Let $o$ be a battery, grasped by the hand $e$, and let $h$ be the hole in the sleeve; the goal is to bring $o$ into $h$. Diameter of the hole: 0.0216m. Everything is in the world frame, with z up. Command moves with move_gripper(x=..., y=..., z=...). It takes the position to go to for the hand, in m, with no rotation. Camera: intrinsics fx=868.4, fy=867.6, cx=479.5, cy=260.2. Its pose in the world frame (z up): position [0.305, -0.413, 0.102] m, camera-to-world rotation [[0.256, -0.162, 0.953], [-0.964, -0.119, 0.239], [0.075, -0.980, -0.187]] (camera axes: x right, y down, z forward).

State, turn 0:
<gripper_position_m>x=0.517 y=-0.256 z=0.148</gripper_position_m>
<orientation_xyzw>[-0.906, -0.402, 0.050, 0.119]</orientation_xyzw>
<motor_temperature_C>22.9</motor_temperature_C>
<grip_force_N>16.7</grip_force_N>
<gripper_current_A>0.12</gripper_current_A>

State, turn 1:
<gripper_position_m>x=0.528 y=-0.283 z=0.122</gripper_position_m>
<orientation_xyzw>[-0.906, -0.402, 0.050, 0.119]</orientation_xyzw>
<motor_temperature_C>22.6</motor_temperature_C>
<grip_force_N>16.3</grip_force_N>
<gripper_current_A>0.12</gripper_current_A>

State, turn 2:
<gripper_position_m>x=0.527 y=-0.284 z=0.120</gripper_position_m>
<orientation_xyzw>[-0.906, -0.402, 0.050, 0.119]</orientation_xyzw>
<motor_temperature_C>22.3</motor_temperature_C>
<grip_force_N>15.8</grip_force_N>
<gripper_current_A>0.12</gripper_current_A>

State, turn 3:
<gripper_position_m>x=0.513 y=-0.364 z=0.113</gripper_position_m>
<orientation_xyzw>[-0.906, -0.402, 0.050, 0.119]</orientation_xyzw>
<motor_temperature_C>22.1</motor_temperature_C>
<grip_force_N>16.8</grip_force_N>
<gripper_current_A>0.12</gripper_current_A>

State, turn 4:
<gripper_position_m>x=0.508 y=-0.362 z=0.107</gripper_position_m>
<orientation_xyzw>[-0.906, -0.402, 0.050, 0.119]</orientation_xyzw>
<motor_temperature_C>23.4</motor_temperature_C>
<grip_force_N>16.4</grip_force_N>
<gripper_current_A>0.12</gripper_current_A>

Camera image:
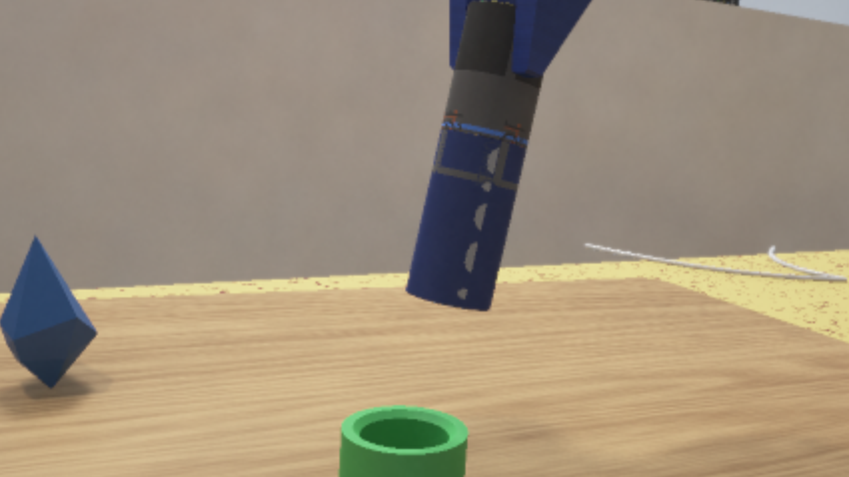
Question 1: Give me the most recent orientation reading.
[-0.906, -0.402, 0.050, 0.119]

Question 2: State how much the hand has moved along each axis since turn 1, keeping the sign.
x=-0.020 y=-0.079 z=-0.015

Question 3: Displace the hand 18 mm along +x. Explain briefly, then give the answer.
Now at x=0.508 y=-0.362 z=0.107
Move by x=0.018 y=0.000 z=0.000
x: 0.508 + 0.018 = 0.526
y: -0.362 + 0.000 = -0.362
z: 0.107 + 0.000 = 0.107
Final answer: move_gripper(x=0.526, y=-0.362, z=0.107)
